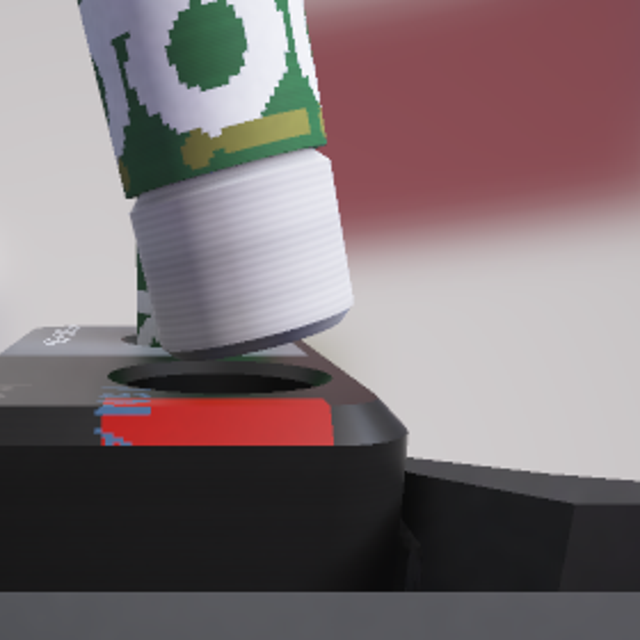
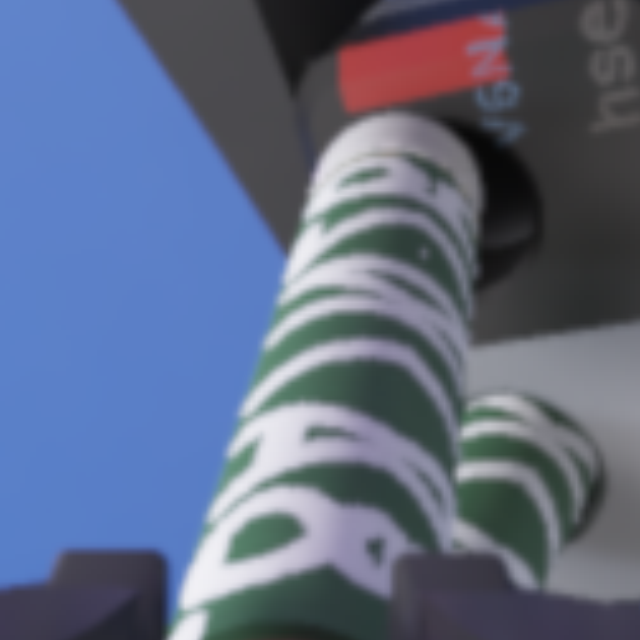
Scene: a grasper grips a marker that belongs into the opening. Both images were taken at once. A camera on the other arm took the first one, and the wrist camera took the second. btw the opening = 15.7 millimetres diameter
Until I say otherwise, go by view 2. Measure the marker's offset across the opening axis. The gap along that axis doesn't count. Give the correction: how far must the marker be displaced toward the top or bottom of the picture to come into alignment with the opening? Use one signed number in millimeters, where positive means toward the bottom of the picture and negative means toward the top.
+2.6 mm
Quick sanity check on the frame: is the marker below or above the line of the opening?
Above
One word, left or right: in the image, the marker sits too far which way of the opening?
left
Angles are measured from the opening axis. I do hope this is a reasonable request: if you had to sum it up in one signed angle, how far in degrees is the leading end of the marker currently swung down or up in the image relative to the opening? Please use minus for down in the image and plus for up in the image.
-5.1°
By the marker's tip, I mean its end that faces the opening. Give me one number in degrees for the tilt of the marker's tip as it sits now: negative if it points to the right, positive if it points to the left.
+13.1°
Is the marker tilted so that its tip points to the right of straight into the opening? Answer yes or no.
no
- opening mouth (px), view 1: (219, 375)
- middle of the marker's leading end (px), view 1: (258, 337)
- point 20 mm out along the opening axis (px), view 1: (225, 92)
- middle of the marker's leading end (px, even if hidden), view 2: (397, 194)
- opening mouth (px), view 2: (446, 215)
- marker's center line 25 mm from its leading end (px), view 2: (378, 290)
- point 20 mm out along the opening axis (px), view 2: (379, 306)
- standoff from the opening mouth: 3.3 mm
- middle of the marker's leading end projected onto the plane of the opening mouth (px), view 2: (408, 181)
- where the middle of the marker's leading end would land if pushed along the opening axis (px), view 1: (257, 382)
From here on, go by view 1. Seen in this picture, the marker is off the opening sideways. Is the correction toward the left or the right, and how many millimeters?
Toward the left, 2.9 mm
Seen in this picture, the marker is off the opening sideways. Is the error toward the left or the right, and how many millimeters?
Toward the right, 2.9 mm
